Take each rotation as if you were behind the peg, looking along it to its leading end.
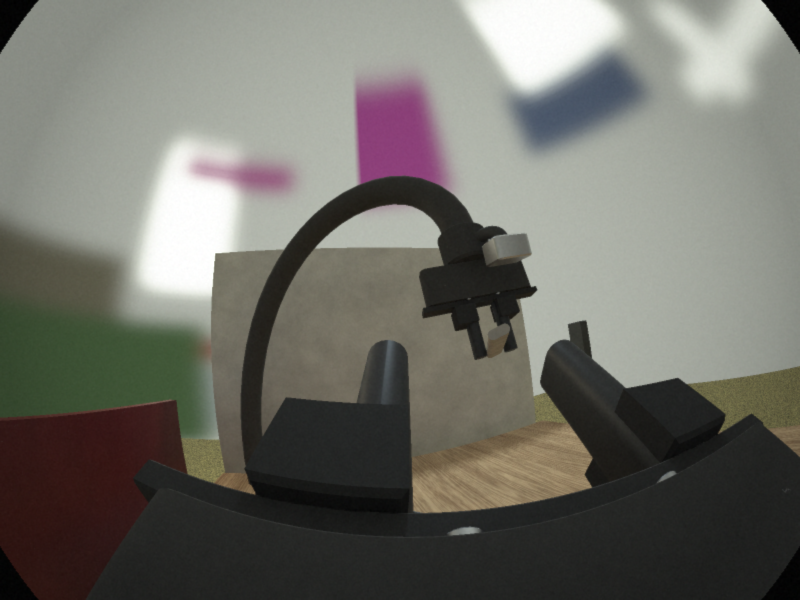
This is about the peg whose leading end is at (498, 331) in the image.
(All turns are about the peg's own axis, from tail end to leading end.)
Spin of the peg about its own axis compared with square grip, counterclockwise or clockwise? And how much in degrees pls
clockwise, 10 deg
